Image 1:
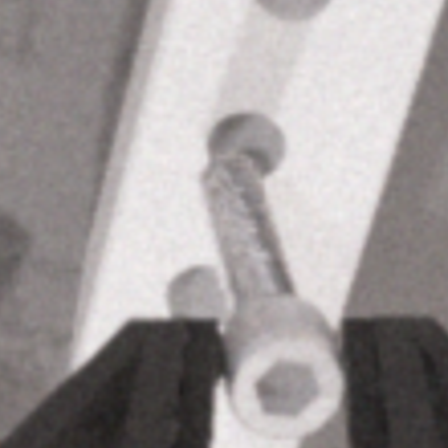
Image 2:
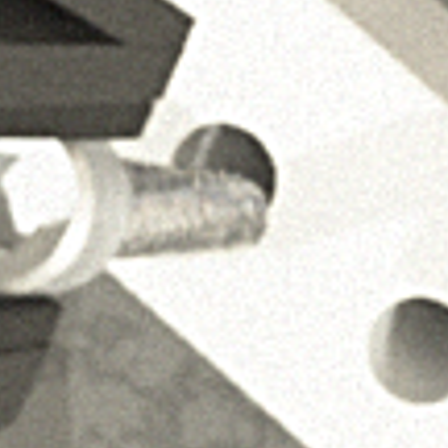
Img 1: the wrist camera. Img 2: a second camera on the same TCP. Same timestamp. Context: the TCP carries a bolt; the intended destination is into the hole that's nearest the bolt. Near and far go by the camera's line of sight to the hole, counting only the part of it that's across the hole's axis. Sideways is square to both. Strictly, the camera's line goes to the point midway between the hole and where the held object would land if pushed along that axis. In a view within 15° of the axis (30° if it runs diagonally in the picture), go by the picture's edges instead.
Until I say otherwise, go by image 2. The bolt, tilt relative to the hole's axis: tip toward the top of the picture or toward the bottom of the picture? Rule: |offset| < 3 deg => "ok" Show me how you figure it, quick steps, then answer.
Tip at (227, 219)
30 mm back along its center line: (45, 202)
If it were straight, that would be at (68, 312)
The difference has a component of 107.3 px toward the top of the picture
At about 19.43 px/mm, that's 107.3 / 19.43 = 5.5 mm
Its tail end leans asin(5.5 / 30) = 11° that way, so its tip points toward the bottom of the picture
So: down
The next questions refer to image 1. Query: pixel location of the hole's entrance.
(246, 146)
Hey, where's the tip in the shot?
(228, 180)
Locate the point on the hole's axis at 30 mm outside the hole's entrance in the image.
(240, 349)
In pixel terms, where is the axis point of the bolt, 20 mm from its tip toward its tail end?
(258, 286)
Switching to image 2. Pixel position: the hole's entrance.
(222, 177)
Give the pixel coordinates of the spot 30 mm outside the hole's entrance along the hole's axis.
(66, 257)
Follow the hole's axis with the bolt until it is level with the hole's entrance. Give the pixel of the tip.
(238, 213)
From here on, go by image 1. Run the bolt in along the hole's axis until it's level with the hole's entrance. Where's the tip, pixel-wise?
(228, 164)
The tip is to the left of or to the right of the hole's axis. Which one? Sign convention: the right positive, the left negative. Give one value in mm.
-1.6
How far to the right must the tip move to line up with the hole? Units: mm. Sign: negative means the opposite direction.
1.6
